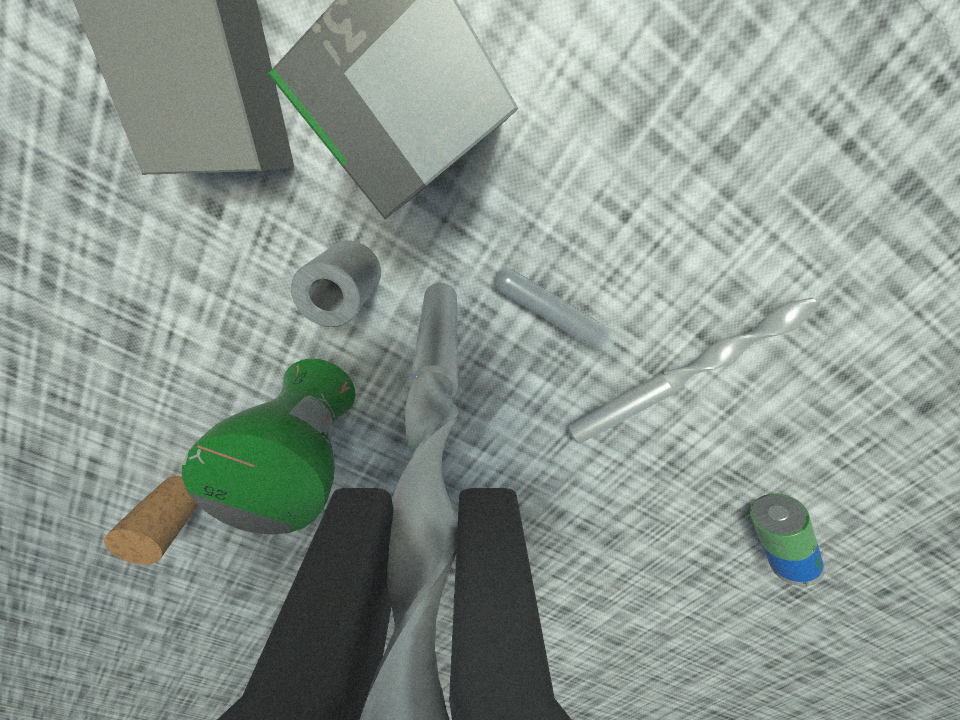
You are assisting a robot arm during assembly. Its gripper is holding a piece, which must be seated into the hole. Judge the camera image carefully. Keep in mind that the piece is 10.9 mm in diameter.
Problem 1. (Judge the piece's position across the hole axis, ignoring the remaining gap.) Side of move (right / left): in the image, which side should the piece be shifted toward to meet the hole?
Left
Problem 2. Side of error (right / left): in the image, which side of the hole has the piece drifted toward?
Right
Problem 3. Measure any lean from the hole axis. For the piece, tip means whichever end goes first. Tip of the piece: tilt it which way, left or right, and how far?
3° to the right
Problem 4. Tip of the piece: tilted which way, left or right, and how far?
3° to the left
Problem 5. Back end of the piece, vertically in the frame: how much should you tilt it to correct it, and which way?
4°, up
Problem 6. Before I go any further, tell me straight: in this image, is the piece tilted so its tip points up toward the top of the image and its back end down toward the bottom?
Yes
